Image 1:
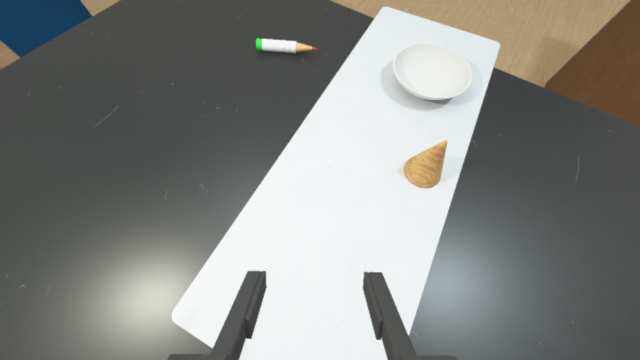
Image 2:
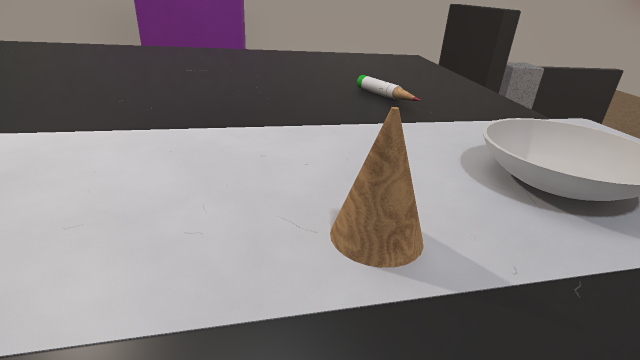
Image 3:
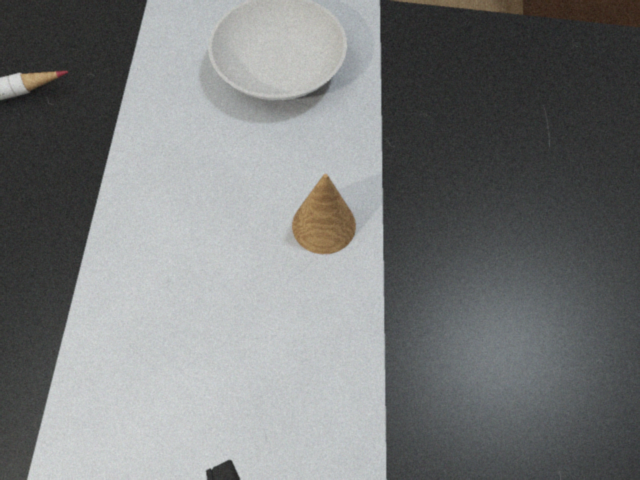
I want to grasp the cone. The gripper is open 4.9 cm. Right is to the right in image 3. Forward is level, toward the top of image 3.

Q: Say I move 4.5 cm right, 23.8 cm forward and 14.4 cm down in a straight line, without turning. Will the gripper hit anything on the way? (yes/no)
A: yes
